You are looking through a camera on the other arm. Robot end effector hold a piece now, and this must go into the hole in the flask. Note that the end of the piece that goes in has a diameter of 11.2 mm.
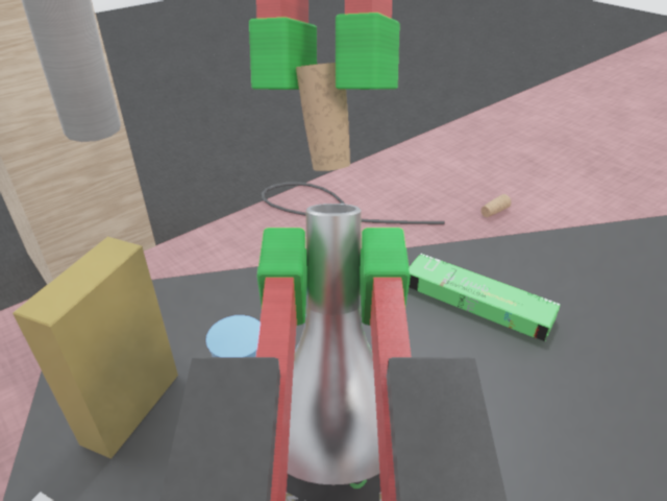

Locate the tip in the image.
[331, 166]
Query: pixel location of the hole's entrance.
[333, 208]
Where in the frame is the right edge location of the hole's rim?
[356, 208]
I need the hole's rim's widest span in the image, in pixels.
45 px
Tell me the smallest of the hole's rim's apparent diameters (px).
10 px
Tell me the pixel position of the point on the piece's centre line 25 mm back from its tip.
[320, 65]
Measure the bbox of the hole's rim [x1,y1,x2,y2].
[310, 204, 356, 213]
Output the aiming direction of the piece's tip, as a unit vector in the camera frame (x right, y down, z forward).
[0.11, 0.94, 0.32]
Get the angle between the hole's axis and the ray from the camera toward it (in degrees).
78°
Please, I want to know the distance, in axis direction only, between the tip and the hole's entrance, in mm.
10 mm
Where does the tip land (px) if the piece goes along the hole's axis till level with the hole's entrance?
[331, 204]
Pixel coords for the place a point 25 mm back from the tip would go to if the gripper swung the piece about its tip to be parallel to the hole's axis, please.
[331, 65]
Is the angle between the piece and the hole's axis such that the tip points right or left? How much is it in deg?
Right, 6°
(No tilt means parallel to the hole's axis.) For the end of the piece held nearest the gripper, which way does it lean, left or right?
left
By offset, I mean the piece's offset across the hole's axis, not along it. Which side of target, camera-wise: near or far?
Far.
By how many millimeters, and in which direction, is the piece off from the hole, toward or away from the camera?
5 mm away from the camera
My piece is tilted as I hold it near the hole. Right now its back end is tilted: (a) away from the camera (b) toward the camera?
b
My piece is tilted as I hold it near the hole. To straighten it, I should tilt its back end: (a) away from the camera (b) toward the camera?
a
